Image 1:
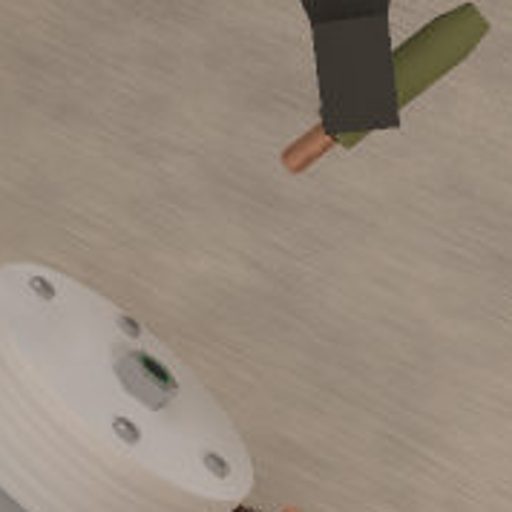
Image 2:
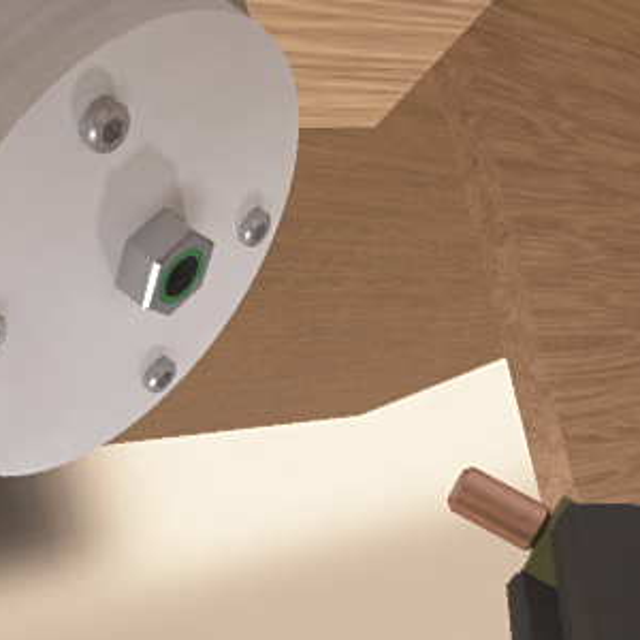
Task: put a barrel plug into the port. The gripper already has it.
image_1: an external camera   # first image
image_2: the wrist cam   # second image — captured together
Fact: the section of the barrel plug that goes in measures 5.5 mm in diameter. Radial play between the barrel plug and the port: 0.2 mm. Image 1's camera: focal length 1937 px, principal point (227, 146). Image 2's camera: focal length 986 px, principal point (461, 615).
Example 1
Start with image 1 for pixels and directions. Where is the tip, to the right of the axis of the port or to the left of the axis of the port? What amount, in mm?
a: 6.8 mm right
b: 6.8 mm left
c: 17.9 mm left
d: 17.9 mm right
b
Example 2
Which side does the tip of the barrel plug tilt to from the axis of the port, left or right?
Left
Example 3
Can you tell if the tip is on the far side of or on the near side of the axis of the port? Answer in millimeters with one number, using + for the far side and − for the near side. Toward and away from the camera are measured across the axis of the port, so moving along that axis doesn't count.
+8.3
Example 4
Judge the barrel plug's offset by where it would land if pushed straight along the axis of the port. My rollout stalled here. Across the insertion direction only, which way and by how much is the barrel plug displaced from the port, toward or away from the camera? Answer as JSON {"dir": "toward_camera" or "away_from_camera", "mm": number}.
{"dir": "away_from_camera", "mm": 8.3}
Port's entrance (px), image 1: (155, 369)
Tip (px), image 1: (286, 166)
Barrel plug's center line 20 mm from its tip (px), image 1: (371, 100)
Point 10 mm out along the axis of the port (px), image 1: (189, 331)
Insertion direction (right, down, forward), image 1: [-0.64, 0.74, 0.20]
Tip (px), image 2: (455, 484)
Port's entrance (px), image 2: (181, 276)
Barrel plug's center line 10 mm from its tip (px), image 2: (535, 528)
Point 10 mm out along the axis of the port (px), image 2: (244, 325)
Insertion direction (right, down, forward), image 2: [-0.79, -0.61, 0.05]
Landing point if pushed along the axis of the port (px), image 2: (146, 246)
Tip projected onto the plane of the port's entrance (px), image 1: (137, 335)
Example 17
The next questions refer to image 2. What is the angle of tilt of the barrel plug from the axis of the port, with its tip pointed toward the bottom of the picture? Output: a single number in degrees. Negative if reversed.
+9
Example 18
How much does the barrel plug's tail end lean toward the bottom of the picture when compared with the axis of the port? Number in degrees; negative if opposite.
-9
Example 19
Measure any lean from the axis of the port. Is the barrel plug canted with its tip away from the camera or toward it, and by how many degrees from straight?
Tip toward the camera, 5°
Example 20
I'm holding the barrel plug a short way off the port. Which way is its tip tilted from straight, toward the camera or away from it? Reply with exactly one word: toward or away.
toward
